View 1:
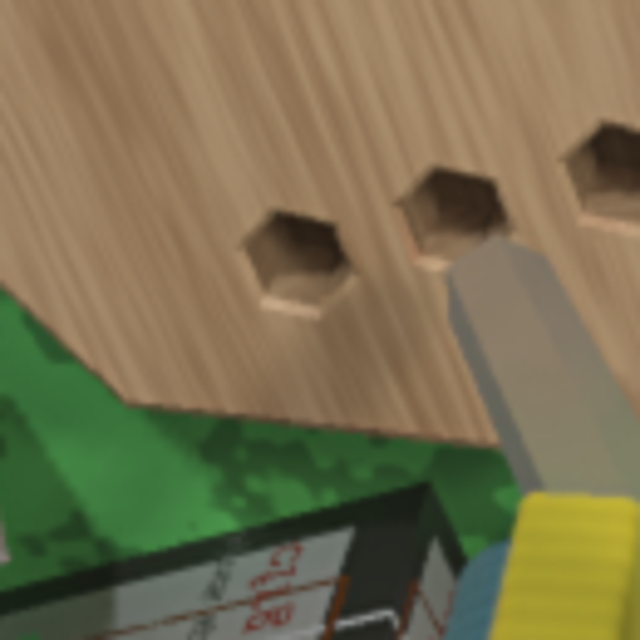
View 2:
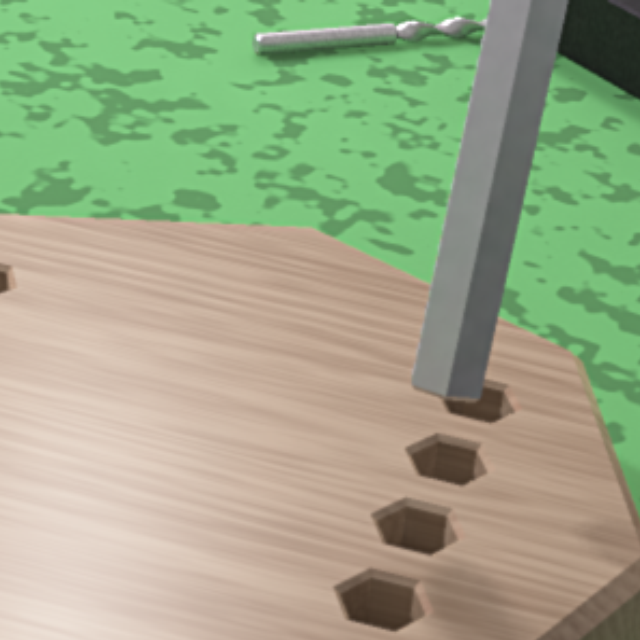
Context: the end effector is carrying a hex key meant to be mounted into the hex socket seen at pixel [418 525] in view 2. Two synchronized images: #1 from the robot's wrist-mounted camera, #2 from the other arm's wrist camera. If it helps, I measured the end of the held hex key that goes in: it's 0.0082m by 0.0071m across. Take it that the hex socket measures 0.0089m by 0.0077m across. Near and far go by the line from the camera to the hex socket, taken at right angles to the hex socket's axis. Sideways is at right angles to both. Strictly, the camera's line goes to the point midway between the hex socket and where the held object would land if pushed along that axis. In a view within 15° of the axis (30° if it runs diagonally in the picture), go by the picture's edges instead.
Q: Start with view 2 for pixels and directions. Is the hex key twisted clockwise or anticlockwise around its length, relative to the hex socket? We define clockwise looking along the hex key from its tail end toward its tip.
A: Clockwise

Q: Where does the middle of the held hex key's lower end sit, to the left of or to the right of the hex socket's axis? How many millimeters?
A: 0.8 mm right

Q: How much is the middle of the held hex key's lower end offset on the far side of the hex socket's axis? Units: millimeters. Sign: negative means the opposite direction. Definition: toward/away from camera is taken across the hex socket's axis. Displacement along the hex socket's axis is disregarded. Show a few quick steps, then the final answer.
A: View 2: tip at (444, 392), hex socket at (418, 525)
View 1: tip at (496, 285), hex socket at (454, 222)
Let g be the gap along the axis, d the offset away from view 2's camera, and s the offset to the right in view 2
s ≈ 0.8 mm
In view 2 it looks 13.8 mm out along the axis: 0.81 g + 0.58 d = 13.8
In view 1 it looks 3.2 mm out along the axis: 0.49 g - 0.65 d + 0.58 s = 3.2
Solving: g = 13.0 mm, d = 5.6 mm
Answer: 5.6

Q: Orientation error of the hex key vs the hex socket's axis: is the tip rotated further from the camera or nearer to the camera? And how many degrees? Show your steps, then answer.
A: If it were straight, the hex key would be seen about 58° from end-on
It's seen about 78° from end-on
Its tail end leans 78 - 58 = 20° further from the camera, so its tip points nearer to the camera
Answer: 20° nearer

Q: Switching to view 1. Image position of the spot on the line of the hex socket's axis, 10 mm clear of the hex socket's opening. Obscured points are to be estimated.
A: (431, 285)

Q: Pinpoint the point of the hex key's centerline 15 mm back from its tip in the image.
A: (539, 375)

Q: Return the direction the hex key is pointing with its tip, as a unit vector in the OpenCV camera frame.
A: [-0.31, -0.45, 0.84]

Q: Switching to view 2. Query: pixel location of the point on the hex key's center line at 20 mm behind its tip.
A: (486, 198)

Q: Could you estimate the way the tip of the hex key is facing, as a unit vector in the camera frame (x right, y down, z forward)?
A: [-0.21, 0.93, 0.29]

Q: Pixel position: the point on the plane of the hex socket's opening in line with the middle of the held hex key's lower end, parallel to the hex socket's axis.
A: (429, 496)

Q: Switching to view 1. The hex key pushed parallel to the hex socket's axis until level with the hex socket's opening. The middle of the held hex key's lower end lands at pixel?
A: (521, 202)

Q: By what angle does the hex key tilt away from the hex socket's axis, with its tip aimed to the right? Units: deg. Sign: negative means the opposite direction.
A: -17

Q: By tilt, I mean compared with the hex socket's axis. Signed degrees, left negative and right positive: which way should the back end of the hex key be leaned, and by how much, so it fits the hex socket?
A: -17°

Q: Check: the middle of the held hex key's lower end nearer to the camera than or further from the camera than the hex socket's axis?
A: Nearer
